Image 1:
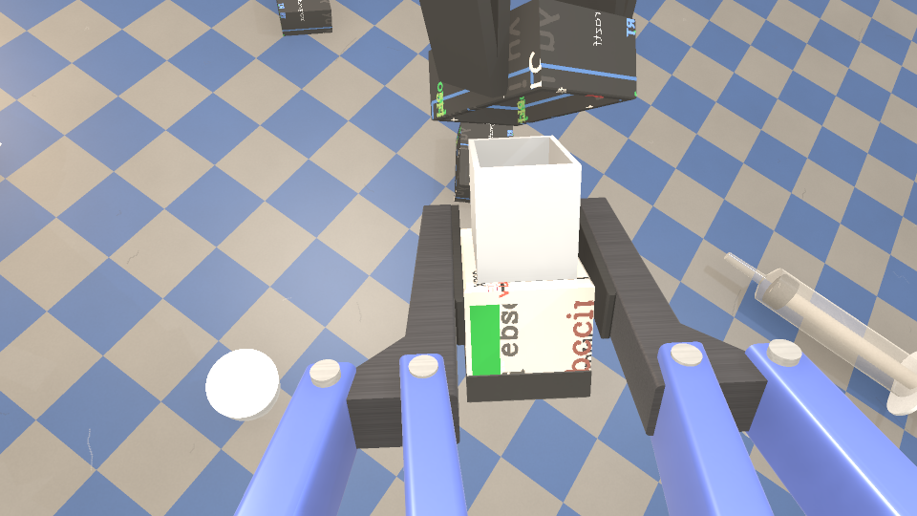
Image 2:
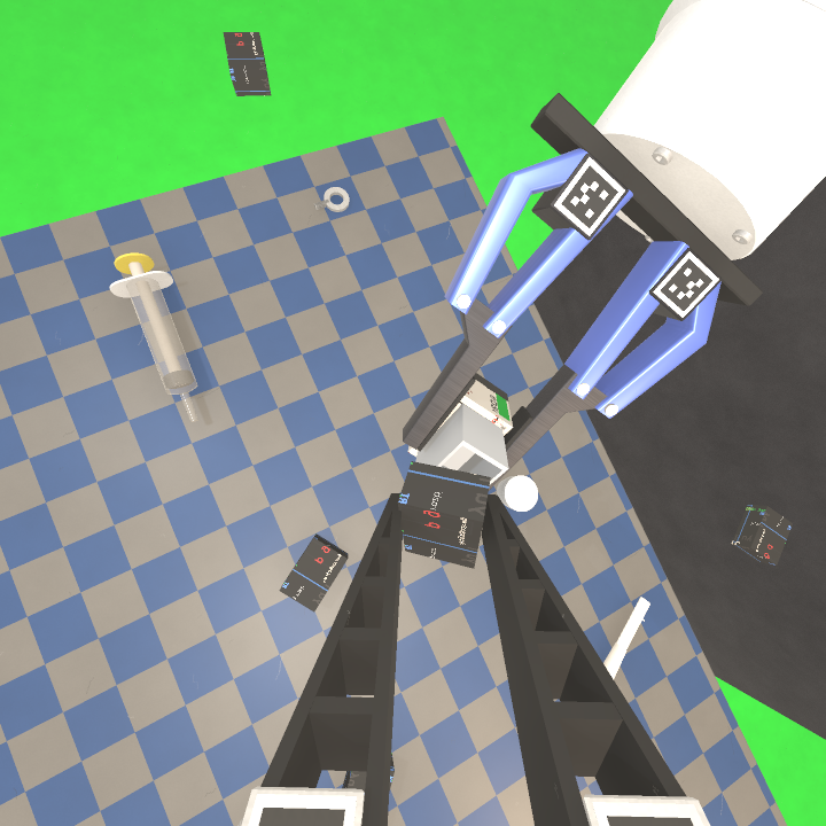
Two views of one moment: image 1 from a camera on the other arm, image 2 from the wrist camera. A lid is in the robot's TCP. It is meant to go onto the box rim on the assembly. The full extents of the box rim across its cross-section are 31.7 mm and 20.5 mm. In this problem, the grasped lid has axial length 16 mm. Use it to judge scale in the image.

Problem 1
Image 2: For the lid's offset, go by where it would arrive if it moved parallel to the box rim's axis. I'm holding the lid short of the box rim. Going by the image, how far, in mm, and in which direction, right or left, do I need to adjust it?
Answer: 3 mm, right

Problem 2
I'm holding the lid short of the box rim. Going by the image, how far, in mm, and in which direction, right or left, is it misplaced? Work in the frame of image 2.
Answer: 3 mm, left
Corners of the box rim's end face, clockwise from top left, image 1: (468, 139), (553, 135), (581, 165), (474, 170)
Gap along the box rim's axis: 8 mm

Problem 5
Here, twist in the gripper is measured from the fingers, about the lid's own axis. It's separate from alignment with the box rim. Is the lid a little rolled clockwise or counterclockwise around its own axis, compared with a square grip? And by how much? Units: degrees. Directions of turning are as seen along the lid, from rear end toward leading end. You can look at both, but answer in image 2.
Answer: 3° counterclockwise
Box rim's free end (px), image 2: (458, 480)

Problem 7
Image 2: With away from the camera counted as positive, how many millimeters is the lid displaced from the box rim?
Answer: 1 mm
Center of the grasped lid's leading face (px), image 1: (527, 110)
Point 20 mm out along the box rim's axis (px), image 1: (518, 52)
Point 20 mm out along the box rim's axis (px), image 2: (458, 523)
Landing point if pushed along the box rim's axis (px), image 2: (449, 481)
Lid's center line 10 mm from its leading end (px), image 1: (525, 63)
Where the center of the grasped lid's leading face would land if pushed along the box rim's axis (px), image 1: (527, 147)
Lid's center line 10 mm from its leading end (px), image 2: (442, 523)
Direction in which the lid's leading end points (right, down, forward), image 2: [0.27, -0.73, 0.63]
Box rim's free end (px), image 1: (518, 150)

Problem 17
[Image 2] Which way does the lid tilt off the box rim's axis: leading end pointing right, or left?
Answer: Right

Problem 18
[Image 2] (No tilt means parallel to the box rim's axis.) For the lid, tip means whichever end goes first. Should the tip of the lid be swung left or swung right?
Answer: It should be swung left.
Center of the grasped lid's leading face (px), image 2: (449, 497)

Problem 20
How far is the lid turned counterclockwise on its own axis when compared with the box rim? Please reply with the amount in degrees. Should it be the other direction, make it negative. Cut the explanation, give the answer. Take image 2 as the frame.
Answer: 34

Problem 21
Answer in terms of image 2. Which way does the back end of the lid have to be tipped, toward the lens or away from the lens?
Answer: Toward the lens

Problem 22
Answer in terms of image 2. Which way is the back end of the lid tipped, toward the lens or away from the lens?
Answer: Away from the lens

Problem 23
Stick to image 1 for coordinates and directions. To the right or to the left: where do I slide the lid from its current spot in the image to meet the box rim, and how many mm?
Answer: To the left, 2 mm

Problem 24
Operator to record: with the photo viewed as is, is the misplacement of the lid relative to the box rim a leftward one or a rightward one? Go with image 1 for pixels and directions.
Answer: Rightward
